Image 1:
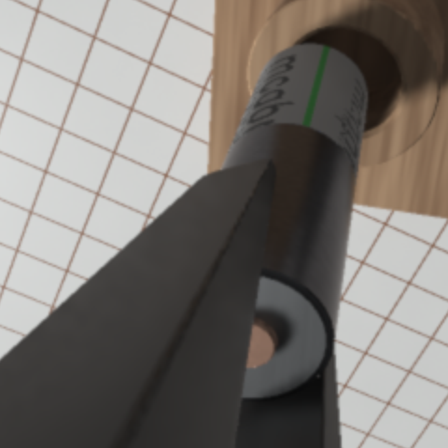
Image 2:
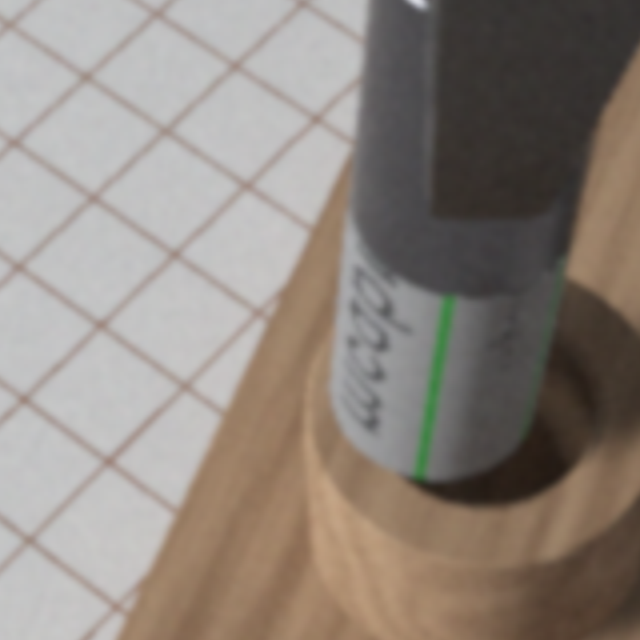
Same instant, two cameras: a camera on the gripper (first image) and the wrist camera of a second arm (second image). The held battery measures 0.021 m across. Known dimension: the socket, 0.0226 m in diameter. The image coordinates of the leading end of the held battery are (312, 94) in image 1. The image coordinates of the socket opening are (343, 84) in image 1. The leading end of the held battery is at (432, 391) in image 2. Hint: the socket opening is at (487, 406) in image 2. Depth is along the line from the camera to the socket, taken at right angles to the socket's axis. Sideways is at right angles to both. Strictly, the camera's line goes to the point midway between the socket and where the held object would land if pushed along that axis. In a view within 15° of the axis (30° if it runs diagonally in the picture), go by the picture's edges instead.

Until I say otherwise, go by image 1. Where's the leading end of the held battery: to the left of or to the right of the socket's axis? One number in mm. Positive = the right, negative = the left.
-5

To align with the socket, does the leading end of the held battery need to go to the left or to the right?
right

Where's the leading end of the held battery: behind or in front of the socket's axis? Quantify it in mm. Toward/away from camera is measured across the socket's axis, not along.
3 mm behind

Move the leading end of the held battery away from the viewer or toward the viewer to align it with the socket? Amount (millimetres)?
3 mm toward

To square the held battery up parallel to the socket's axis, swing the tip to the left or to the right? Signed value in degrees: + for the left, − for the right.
-3

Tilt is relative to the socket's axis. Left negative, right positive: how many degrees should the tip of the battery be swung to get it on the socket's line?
3°
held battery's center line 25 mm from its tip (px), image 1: (295, 157)
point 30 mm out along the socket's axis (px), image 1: (317, 159)
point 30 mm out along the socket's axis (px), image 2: (501, 235)
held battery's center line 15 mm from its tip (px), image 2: (445, 311)
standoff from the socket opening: 2 mm
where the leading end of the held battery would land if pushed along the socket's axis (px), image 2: (432, 404)
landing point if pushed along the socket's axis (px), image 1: (315, 88)

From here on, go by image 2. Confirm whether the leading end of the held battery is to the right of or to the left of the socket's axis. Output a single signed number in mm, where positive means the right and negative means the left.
-6

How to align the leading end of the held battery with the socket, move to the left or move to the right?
right
